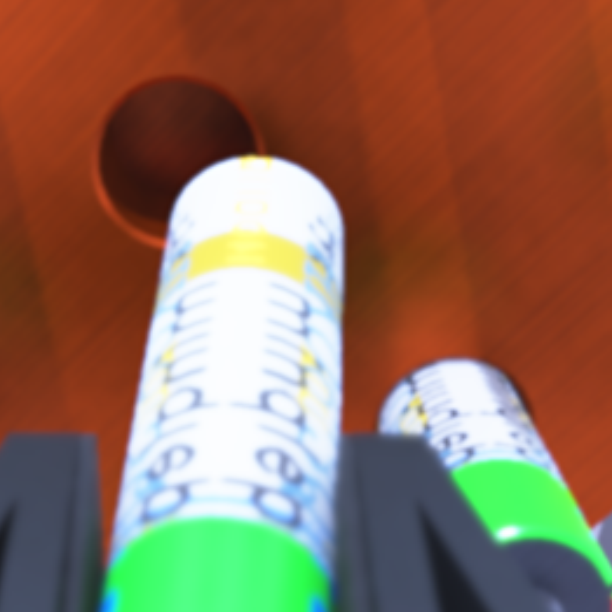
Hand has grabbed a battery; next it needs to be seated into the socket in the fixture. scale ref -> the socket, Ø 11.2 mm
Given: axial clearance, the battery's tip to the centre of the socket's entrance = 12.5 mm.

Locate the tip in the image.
(256, 232)

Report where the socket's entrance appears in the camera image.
(178, 163)

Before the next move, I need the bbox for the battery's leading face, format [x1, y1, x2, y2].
[176, 159, 337, 301]

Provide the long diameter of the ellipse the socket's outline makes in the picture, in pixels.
162

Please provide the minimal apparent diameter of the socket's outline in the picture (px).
159

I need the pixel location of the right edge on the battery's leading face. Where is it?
(338, 235)

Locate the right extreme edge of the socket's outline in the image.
(259, 163)

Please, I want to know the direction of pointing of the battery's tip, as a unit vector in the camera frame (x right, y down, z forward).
[0.07, -0.61, 0.79]

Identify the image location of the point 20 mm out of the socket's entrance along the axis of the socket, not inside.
(170, 230)

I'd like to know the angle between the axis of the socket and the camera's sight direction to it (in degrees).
11

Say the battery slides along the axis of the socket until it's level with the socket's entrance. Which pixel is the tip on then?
(252, 190)

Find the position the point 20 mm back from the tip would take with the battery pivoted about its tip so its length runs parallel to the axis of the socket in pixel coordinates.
(266, 325)

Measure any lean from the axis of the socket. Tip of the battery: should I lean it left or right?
Left.

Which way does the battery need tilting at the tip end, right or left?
Left

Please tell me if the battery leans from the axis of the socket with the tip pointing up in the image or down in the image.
up

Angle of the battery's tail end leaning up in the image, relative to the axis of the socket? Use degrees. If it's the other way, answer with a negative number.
-17

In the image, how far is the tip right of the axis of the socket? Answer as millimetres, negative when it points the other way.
5.1

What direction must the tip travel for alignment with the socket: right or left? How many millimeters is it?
5.1 mm left

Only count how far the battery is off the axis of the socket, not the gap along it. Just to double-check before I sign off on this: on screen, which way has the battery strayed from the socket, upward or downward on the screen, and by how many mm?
Downward, 1.9 mm

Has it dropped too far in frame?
Yes
